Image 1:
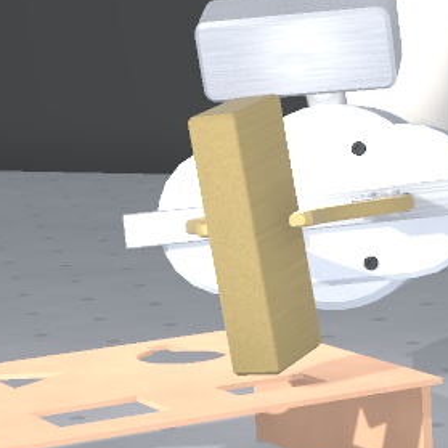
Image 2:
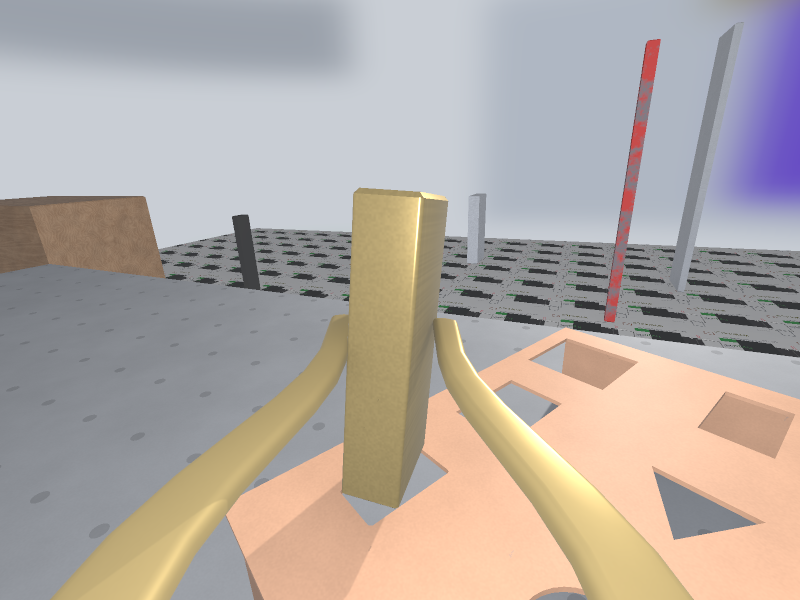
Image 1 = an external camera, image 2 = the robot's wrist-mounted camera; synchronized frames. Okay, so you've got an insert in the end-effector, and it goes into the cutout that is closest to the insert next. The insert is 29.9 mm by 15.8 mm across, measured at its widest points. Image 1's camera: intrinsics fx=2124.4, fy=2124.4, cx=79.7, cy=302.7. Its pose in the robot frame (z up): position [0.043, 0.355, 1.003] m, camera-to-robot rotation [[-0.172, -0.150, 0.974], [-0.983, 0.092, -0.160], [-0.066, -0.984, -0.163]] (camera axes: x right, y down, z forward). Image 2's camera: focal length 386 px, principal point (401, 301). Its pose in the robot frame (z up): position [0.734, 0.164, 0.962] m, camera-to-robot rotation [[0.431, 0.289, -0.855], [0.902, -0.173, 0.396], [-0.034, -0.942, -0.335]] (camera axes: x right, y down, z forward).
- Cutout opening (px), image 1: (270, 384)
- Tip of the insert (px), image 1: (278, 360)
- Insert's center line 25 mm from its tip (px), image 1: (264, 280)
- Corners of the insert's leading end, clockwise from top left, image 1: (237, 375), (279, 347), (318, 346), (278, 374)
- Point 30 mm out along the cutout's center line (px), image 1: (265, 285)
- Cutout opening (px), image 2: (395, 480)
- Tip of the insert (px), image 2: (386, 468)
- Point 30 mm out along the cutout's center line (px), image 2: (391, 396)
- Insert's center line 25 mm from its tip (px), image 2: (392, 391)
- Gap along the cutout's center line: 6.7 mm
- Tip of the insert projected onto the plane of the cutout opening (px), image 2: (387, 486)
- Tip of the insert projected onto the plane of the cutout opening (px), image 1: (279, 382)
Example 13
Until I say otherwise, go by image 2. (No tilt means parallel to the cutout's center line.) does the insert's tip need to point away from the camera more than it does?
yes
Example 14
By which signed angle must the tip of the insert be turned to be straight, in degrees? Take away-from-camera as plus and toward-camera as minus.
+5°
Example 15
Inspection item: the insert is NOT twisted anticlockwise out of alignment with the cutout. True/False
False
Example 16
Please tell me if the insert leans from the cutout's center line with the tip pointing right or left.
Left
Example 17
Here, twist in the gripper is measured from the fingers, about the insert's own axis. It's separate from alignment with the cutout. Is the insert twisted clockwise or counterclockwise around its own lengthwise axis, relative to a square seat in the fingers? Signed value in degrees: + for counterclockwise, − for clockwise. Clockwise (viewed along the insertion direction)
-17
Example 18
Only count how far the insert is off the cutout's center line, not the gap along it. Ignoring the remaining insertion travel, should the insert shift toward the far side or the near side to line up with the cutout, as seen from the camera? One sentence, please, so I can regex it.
It should shift toward the far side.
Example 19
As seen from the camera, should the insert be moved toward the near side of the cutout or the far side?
far
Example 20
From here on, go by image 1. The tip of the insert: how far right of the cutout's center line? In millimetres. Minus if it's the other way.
2.7
